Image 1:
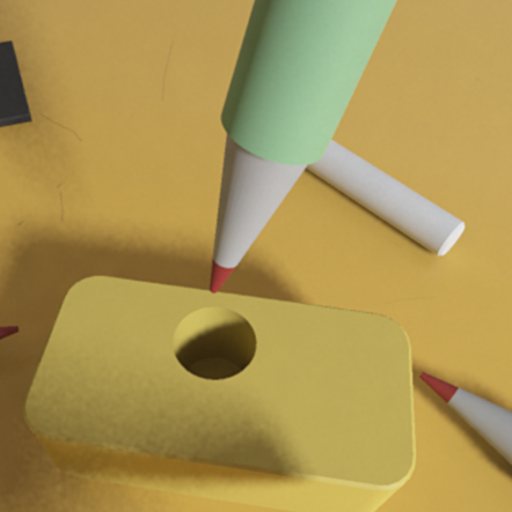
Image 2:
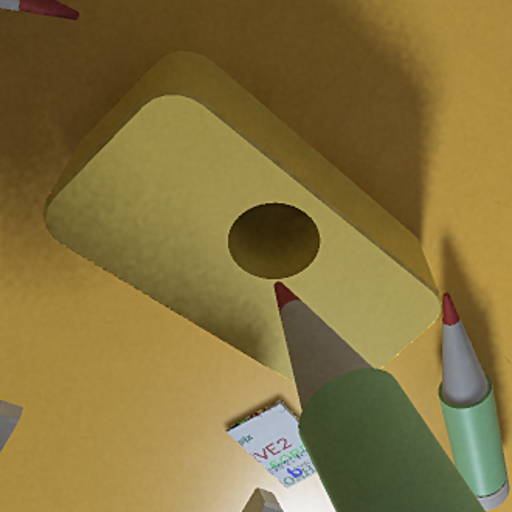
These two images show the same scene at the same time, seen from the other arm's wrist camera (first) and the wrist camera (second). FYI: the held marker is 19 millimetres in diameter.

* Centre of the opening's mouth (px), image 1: (214, 341)
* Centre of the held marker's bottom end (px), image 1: (213, 290)
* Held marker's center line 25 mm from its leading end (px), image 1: (245, 204)
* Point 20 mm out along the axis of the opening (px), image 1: (216, 298)
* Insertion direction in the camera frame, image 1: [-0.03, 0.56, 0.83]
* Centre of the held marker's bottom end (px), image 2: (278, 284)
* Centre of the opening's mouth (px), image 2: (274, 242)
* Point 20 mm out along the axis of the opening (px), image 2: (276, 287)
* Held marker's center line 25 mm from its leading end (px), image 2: (318, 354)
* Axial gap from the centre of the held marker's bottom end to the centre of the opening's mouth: 21.1 mm
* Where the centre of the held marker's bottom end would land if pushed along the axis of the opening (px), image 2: (275, 236)
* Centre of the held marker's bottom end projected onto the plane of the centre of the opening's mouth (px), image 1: (212, 337)

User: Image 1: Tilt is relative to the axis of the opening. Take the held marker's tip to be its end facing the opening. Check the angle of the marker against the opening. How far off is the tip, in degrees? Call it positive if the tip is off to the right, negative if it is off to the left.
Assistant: -14°

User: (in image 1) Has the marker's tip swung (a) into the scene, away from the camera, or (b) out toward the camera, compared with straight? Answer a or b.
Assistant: b

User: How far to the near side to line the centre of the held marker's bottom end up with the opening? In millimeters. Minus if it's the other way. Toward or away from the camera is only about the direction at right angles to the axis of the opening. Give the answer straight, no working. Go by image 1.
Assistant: +1.4

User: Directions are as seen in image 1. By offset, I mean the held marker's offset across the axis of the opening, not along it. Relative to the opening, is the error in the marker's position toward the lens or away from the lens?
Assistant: Away from the lens
